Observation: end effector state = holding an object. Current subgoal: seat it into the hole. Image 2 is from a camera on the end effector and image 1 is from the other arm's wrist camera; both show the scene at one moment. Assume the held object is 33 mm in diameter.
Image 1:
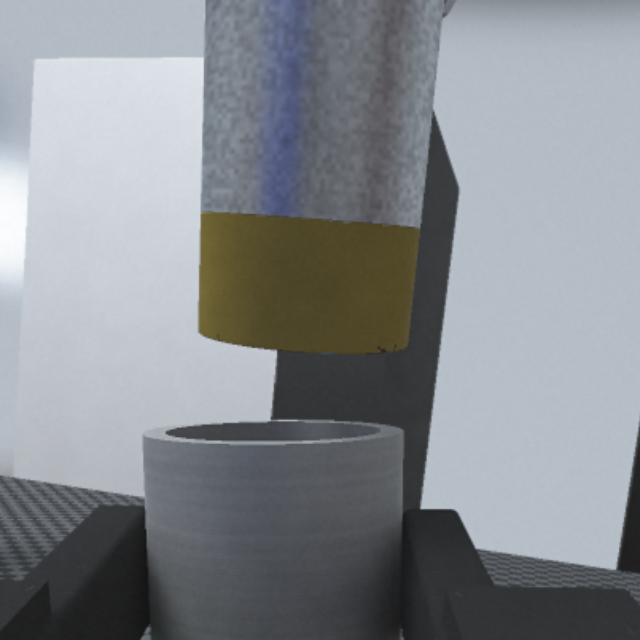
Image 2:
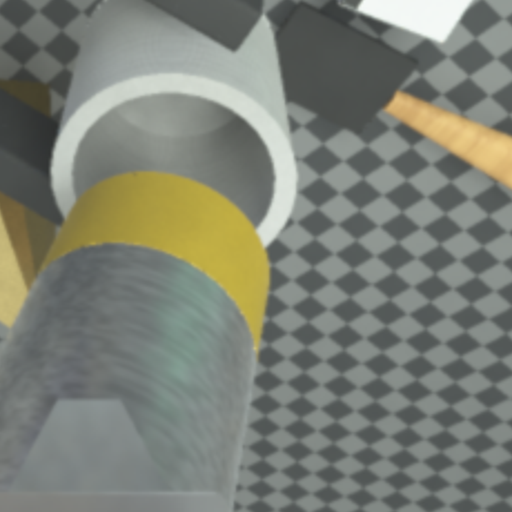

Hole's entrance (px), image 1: [273, 430]
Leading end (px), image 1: [303, 338]
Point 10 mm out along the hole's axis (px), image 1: [273, 366]
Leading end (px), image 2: [163, 259]
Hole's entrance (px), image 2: [172, 181]
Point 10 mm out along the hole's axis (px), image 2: [170, 217]
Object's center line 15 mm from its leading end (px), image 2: [141, 326]
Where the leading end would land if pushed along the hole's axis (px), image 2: [165, 204]
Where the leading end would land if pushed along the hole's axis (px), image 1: [303, 429]
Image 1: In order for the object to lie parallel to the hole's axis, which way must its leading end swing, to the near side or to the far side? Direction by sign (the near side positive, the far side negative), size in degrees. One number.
9
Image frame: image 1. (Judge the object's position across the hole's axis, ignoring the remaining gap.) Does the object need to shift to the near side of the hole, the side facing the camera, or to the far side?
near
